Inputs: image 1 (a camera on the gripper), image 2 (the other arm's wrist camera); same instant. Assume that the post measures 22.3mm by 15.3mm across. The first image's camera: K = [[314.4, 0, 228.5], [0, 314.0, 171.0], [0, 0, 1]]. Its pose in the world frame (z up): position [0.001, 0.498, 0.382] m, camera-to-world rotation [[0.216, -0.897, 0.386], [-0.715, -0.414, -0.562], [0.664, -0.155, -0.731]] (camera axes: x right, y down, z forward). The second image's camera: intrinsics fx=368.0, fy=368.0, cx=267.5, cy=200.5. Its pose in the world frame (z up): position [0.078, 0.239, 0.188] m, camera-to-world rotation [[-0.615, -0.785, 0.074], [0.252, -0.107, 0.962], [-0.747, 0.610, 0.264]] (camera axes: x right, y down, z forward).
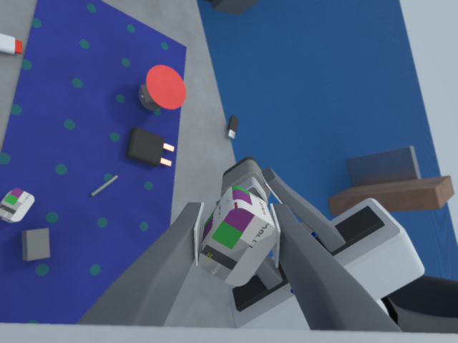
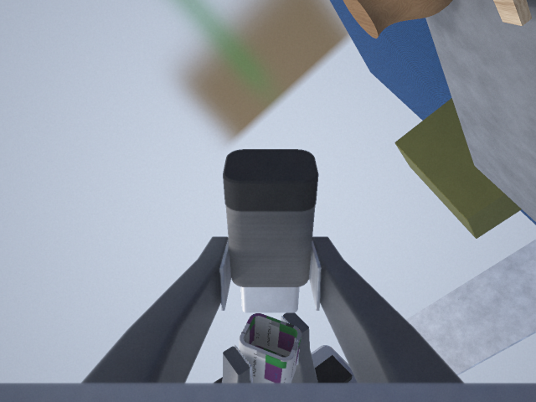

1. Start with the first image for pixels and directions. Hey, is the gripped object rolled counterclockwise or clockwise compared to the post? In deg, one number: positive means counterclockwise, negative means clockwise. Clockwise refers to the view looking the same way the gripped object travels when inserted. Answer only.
21.8

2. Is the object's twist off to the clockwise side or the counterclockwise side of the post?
counterclockwise

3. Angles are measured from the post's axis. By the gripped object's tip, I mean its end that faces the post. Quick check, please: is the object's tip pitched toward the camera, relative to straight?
No

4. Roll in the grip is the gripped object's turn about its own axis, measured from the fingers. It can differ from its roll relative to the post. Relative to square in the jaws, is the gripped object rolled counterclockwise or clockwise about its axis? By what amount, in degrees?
31.8° clockwise

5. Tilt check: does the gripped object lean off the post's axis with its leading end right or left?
Left

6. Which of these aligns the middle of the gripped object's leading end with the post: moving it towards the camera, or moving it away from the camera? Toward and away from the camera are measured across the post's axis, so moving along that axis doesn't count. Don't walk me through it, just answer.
Away

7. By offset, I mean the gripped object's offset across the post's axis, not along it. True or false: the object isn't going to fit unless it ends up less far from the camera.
False
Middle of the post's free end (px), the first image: (246, 204)
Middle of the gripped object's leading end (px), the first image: (235, 218)
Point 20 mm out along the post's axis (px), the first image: (247, 217)
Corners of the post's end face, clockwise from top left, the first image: (223, 204), (254, 183), (269, 203), (238, 224)
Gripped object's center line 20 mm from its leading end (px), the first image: (237, 236)
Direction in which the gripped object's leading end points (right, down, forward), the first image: [-0.01, -0.22, 0.98]
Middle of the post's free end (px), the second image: (269, 297)
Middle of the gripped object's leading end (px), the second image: (270, 335)
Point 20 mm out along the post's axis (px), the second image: (269, 328)
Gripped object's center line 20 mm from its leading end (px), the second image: (268, 358)
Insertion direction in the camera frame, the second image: [0.00, -0.83, -0.56]
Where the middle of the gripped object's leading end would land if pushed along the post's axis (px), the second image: (271, 279)
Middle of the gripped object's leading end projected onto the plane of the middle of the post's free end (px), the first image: (235, 191)
